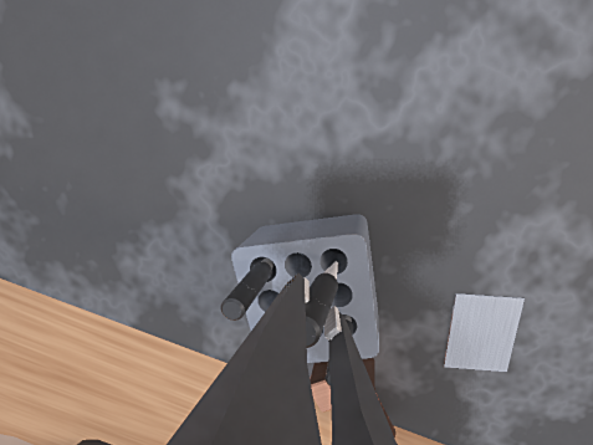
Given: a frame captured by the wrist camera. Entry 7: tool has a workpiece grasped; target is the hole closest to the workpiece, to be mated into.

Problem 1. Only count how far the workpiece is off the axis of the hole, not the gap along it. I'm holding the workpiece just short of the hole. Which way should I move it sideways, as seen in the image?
Left.
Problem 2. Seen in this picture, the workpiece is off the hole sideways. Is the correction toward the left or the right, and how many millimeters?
Toward the left, 1.3 mm
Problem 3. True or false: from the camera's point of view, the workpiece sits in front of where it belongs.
True
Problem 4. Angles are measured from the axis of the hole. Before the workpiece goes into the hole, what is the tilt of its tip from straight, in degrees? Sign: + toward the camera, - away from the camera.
-5°
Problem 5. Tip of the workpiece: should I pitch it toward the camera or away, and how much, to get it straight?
Toward, 5°
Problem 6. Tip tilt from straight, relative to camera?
5° away from the camera.
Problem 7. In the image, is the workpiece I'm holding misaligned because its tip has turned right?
Yes
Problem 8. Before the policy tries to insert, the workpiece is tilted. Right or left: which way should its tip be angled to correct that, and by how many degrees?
Left, 3 degrees
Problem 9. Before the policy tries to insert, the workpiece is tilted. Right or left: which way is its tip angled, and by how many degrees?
Right, 3 degrees
